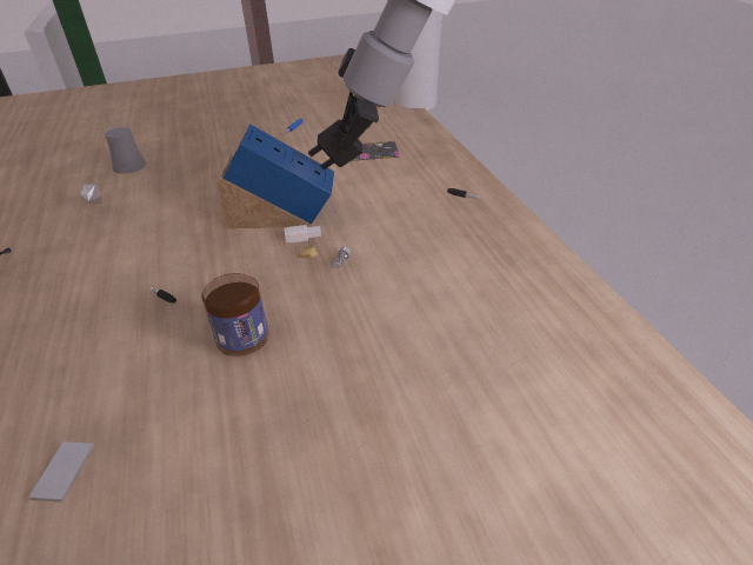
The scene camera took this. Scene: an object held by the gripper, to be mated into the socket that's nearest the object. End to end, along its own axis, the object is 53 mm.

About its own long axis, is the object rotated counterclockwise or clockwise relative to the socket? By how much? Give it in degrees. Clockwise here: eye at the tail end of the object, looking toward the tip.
6 degrees counterclockwise

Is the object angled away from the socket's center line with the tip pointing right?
No

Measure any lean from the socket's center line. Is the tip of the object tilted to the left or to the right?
The tip is tilted to the left.
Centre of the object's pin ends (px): [316, 161]
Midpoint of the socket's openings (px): [308, 167]
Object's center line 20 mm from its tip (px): [329, 151]
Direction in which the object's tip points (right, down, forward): [-0.80, 0.46, 0.38]
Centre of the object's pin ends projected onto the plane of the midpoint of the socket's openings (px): [311, 169]
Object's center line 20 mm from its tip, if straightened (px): [324, 147]
